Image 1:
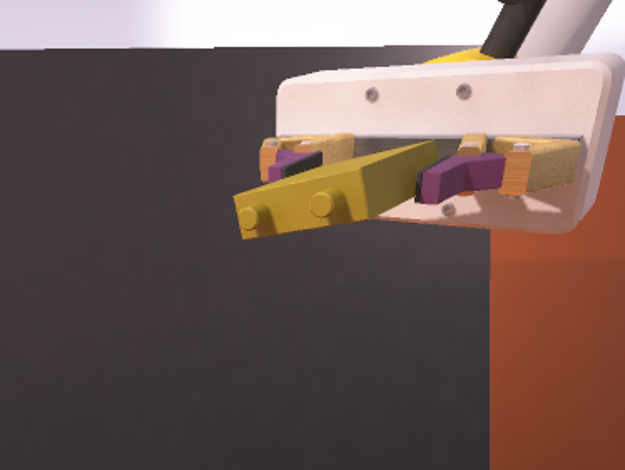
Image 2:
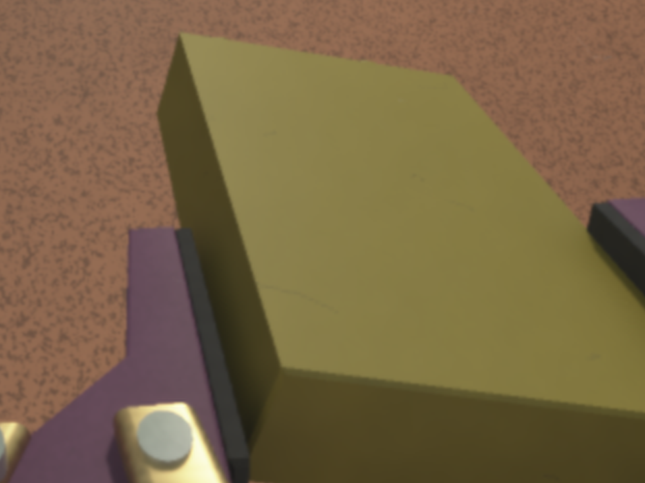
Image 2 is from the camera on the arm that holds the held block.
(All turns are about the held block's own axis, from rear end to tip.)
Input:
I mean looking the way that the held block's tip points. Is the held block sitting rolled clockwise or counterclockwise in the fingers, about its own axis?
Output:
clockwise

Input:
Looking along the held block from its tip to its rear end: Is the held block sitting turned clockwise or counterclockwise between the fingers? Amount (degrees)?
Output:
counterclockwise, 14.0°

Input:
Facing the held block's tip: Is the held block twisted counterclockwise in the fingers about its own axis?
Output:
yes
